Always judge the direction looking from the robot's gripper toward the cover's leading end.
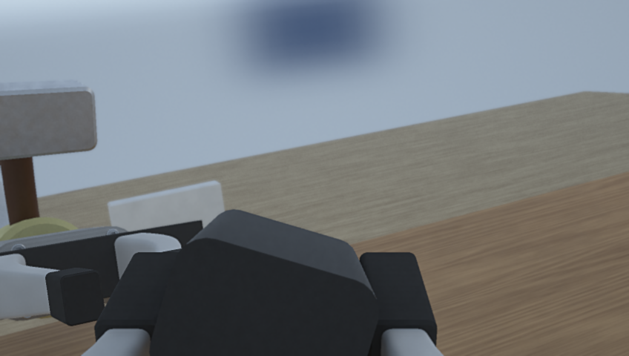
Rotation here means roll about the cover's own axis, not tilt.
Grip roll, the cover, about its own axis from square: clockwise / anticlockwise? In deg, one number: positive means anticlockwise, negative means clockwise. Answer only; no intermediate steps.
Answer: -17
